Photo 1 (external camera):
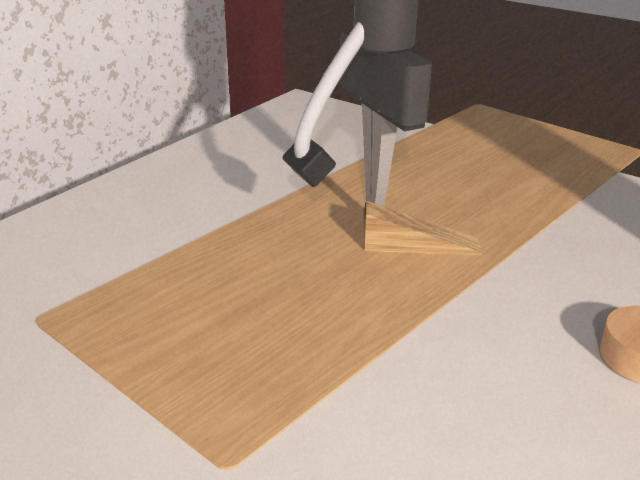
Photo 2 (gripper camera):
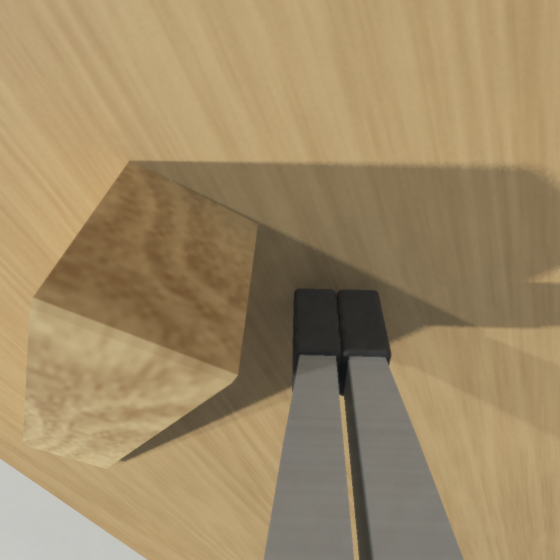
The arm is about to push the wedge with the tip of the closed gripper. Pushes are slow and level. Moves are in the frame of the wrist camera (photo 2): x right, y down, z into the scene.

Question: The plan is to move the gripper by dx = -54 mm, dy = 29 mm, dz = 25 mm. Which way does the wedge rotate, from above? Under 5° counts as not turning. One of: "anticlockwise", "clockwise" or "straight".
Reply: clockwise
